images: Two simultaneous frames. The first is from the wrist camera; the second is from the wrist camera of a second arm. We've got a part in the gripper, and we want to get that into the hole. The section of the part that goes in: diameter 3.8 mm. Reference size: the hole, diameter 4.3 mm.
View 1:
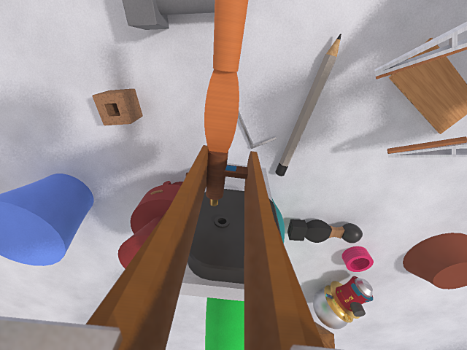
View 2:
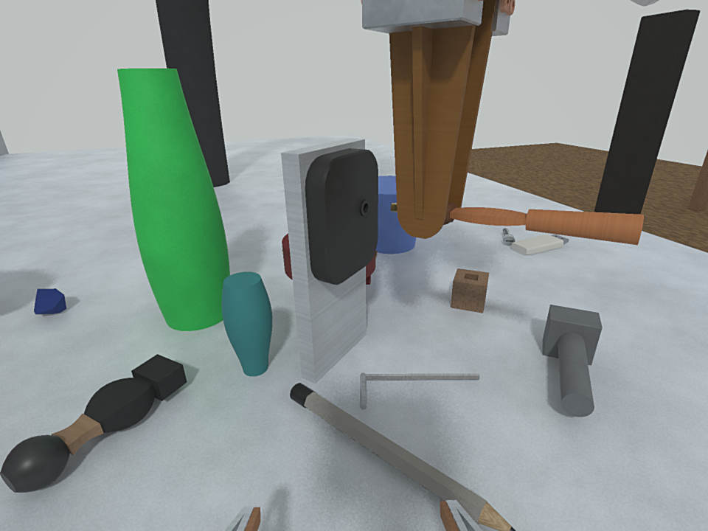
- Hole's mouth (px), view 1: (222, 221)
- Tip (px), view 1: (213, 203)
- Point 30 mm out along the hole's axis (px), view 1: (228, 167)
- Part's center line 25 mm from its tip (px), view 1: (217, 156)
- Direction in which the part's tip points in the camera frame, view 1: [-0.12, 0.82, 0.56]
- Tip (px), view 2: (392, 207)
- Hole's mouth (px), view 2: (365, 207)
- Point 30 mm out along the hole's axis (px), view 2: (429, 218)
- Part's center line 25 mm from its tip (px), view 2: (447, 212)
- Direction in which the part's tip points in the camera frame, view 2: [-0.84, -0.16, 0.52]
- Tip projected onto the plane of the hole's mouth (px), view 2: (371, 204)
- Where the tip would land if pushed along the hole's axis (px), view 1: (212, 220)
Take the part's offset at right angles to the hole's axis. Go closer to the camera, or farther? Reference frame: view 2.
Closer.
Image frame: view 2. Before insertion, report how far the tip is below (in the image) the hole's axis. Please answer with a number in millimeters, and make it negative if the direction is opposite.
-2
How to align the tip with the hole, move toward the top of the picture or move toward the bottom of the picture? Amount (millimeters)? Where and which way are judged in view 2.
Down, 2 mm
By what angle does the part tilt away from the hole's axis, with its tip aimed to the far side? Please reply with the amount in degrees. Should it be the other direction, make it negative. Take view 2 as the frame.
+1.0
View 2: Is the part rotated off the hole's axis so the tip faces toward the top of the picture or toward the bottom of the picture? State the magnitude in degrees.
Down, 3.1 degrees
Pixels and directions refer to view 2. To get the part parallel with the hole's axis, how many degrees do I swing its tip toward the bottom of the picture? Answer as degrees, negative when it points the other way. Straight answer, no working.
-3.1
